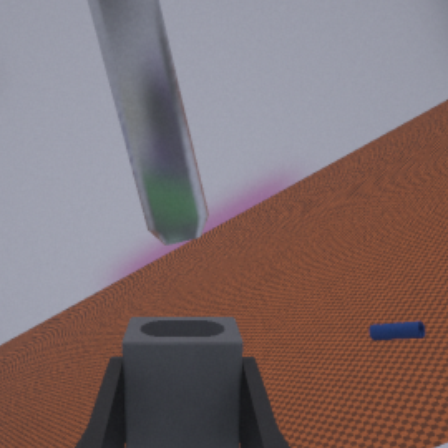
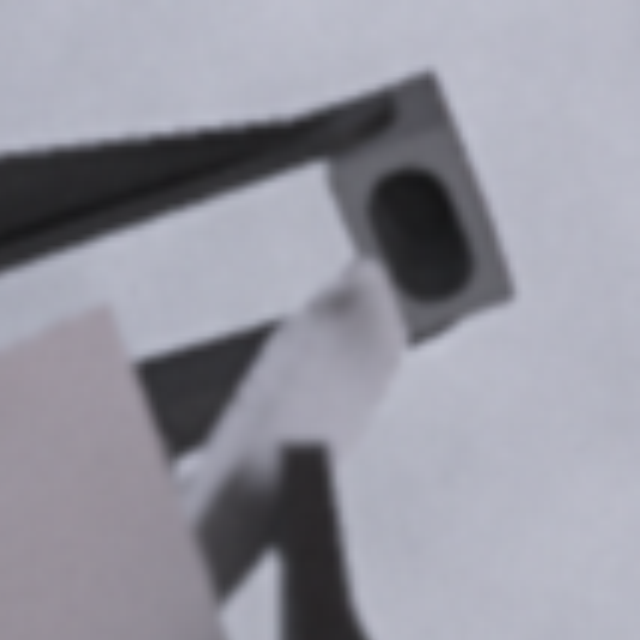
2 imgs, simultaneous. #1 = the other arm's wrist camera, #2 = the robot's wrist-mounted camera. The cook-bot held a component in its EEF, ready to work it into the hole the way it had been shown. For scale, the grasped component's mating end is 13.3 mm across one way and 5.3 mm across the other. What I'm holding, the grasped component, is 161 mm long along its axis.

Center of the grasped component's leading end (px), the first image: (182, 240)
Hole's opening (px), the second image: (420, 235)
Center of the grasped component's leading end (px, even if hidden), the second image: (377, 306)
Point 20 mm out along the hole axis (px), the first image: (182, 244)
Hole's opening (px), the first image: (182, 328)

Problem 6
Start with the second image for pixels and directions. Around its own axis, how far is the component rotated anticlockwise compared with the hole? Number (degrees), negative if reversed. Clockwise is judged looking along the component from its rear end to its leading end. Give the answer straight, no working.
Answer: 0

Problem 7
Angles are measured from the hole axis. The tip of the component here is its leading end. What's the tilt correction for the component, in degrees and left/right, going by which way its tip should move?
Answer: 5° left

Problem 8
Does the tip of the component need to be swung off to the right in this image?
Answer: No.
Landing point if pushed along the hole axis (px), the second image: (374, 253)

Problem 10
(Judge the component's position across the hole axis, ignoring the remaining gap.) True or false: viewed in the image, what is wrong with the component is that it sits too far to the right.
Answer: False

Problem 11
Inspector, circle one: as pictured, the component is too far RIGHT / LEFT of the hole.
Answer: Left
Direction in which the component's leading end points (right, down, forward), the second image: [0.19, 0.03, 0.98]

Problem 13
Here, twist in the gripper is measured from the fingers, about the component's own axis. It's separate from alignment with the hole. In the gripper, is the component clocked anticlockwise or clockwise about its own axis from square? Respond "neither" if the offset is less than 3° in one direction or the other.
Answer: Anticlockwise
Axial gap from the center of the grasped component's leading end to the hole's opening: 22 mm

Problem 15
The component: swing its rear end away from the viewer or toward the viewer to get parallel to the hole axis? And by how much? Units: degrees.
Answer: 13° away

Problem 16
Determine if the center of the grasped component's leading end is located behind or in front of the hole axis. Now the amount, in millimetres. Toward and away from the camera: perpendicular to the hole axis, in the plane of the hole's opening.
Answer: 2 mm behind

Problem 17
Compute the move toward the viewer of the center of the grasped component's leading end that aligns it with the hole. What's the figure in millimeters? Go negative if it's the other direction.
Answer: +2
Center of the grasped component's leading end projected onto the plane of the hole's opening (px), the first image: (182, 338)
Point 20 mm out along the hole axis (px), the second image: (428, 282)
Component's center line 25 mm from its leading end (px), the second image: (358, 333)
